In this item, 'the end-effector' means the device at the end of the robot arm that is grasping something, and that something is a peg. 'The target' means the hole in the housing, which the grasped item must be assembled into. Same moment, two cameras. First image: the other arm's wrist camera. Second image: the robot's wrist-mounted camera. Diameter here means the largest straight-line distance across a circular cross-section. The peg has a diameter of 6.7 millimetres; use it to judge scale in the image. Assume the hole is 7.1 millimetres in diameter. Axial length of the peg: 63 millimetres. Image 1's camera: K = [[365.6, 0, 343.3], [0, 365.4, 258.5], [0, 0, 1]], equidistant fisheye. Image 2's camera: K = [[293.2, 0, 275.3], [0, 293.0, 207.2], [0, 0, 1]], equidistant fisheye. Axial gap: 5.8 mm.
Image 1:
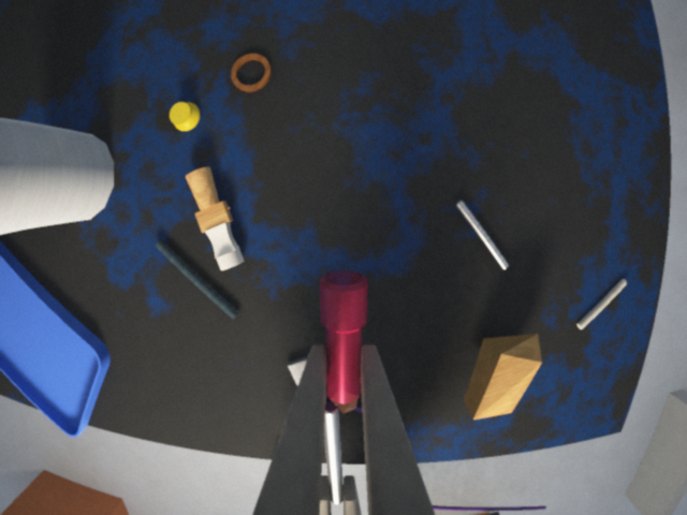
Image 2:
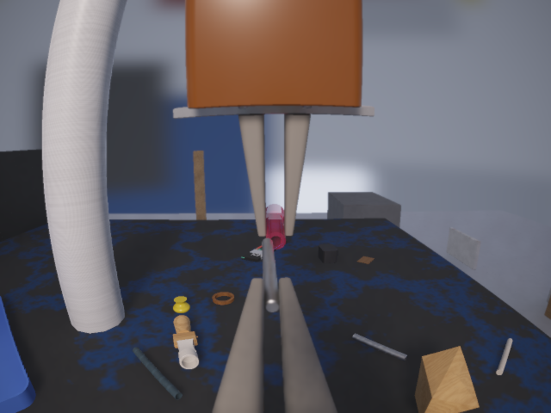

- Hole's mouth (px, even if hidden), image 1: (343, 393)
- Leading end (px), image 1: (329, 407)
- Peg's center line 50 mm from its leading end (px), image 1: (335, 484)
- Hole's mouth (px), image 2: (275, 241)
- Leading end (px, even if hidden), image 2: (267, 242)
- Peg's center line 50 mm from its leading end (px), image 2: (270, 289)
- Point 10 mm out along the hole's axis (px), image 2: (276, 248)
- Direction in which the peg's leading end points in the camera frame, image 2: [-0.06, -0.32, 0.94]
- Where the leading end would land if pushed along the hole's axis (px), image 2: (267, 238)
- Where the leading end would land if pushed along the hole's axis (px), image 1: (329, 396)
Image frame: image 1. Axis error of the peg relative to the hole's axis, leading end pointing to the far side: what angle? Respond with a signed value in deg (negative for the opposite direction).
2
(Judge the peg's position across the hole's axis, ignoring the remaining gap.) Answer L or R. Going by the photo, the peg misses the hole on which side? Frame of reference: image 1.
L
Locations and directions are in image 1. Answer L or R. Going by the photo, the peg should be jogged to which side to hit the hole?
R
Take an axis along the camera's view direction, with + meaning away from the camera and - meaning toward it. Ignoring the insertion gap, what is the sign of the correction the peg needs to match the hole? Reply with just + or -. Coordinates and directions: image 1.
+
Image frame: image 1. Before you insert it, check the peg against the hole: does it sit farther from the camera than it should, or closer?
Closer
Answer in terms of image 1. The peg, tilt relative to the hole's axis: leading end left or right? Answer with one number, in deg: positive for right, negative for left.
-2
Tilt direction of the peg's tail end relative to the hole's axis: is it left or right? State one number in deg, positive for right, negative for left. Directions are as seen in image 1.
2
